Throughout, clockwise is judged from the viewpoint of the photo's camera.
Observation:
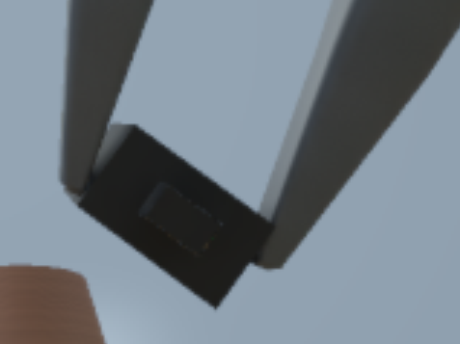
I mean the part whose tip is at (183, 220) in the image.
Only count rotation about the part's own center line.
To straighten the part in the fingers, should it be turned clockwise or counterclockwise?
Counterclockwise

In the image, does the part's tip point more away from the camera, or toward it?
Toward

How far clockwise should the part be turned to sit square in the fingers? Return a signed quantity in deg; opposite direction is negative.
-15
